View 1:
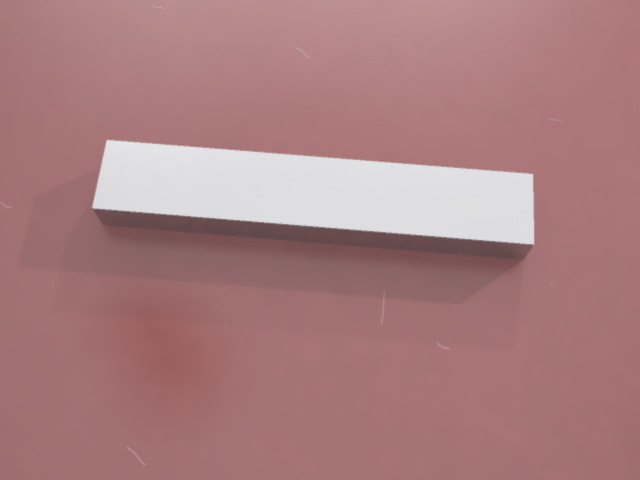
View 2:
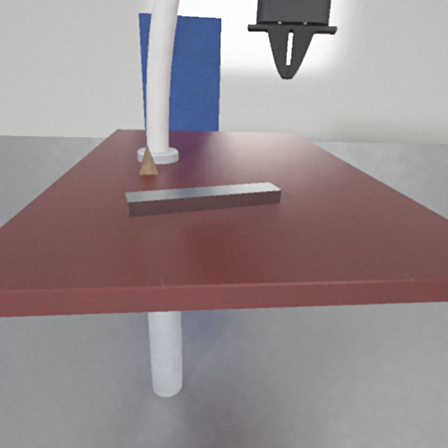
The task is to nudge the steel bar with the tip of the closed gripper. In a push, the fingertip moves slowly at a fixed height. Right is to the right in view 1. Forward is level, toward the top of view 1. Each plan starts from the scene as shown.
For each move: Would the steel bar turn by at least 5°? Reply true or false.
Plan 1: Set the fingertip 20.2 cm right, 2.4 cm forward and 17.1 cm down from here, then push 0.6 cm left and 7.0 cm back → true
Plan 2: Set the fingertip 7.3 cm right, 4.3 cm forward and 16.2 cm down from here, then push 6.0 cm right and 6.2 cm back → false
